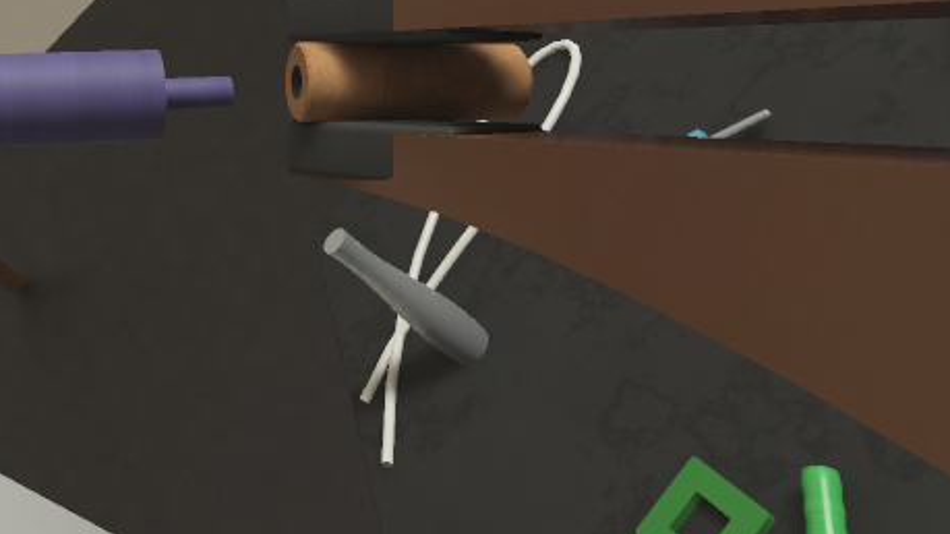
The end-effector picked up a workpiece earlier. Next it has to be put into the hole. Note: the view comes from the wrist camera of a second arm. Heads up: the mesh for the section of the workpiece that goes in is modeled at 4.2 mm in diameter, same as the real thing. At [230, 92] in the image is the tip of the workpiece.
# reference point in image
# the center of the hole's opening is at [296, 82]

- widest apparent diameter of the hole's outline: 35 px
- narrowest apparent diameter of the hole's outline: 11 px
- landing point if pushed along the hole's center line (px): [296, 91]
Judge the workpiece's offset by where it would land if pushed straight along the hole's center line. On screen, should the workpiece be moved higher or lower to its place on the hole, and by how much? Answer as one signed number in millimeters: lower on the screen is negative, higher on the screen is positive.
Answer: +1.3 mm
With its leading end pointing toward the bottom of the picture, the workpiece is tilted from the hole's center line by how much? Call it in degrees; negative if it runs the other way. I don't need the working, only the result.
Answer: -1.9
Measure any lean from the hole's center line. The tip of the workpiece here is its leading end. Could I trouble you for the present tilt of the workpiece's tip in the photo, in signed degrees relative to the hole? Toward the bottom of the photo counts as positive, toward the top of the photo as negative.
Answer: -1.9°
